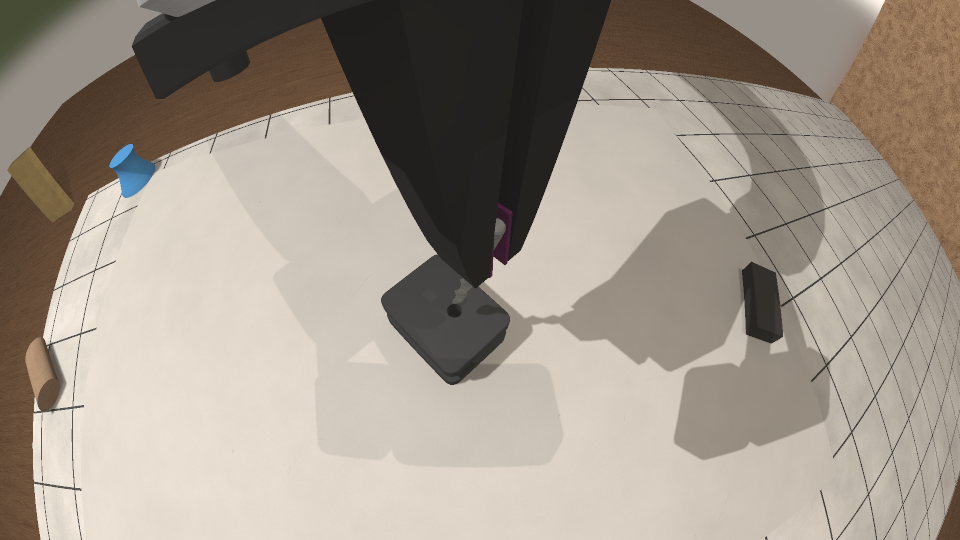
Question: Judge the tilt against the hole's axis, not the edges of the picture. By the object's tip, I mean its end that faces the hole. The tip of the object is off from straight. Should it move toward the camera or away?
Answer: toward

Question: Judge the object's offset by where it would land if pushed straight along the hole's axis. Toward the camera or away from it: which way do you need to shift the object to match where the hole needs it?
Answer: Away

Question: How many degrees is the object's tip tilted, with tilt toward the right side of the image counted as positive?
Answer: -9°

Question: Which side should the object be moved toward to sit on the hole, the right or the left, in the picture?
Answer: left

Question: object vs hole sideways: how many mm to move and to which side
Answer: 1.2 mm, left
